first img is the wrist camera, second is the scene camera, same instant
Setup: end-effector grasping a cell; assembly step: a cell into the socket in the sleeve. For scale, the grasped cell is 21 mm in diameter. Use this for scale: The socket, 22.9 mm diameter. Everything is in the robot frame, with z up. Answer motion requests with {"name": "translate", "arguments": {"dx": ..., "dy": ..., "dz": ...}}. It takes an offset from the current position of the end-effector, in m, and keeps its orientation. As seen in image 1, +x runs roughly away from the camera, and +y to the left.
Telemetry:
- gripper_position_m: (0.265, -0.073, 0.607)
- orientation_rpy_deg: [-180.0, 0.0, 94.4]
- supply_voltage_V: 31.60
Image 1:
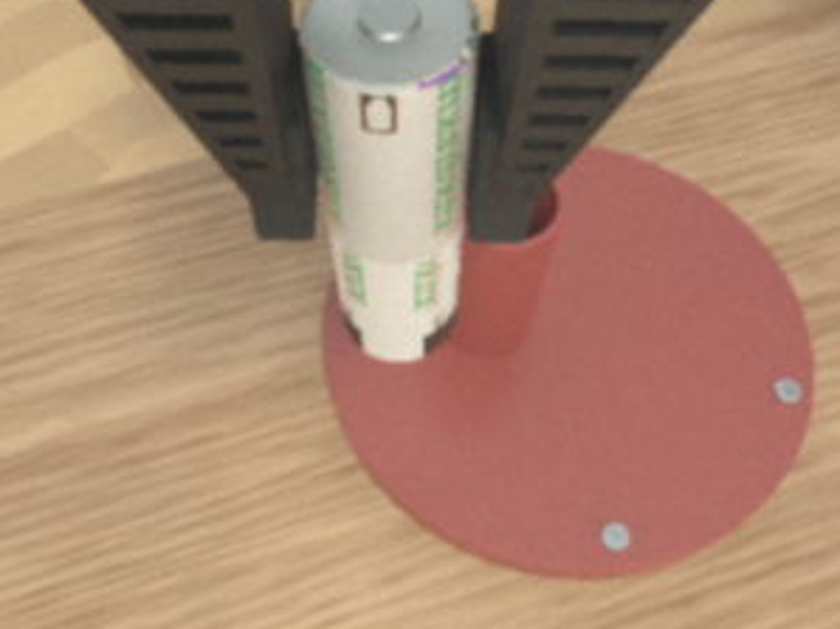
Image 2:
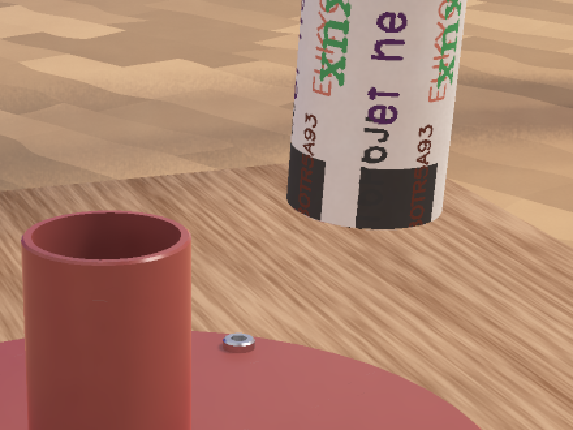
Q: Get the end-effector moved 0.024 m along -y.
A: {"name": "translate", "arguments": {"dx": 0.000, "dy": -0.024, "dz": 0.000}}

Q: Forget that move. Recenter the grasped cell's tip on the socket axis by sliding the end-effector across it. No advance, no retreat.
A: {"name": "translate", "arguments": {"dx": 0.038, "dy": -0.021, "dz": 0.000}}
